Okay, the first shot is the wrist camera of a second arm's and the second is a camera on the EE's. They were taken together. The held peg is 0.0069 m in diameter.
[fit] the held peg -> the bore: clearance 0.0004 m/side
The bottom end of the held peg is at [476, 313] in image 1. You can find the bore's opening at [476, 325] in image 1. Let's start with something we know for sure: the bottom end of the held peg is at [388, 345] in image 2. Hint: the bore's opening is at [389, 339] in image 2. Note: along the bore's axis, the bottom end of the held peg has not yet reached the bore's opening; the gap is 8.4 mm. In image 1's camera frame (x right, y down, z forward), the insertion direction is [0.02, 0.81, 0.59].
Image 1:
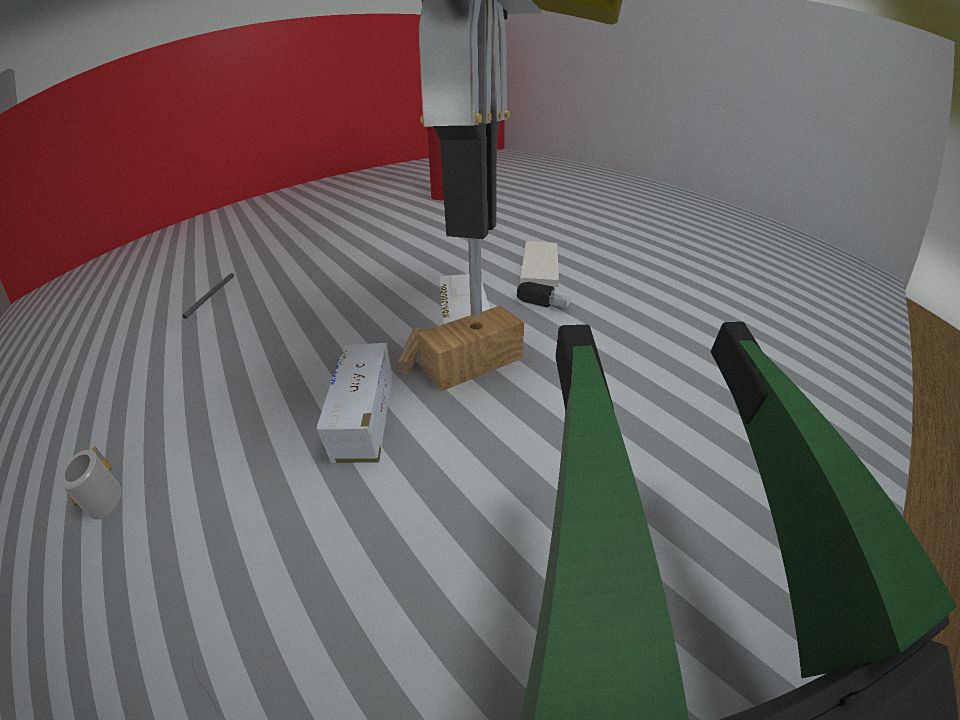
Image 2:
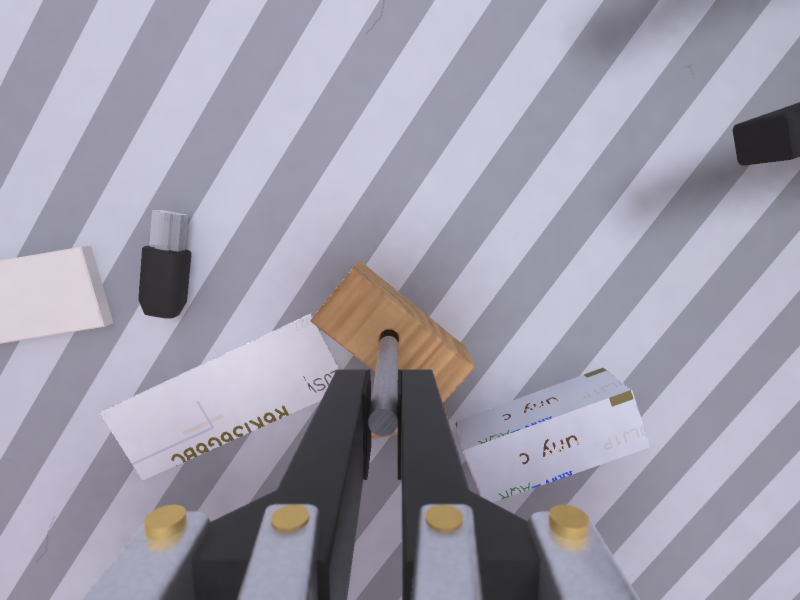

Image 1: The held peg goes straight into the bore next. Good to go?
Yes. It's lined up and straight, so push it straight in.
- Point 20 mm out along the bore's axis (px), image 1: [475, 296]
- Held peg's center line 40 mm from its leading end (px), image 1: [474, 252]
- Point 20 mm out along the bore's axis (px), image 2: [387, 355]
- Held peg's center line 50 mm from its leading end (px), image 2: [384, 399]
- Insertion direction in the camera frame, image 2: [0.00, -0.19, 0.98]
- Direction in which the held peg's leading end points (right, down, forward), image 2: [0.00, -0.19, 0.98]
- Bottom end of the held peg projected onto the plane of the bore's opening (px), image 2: [389, 338]
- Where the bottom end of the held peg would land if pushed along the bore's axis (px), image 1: [476, 325]
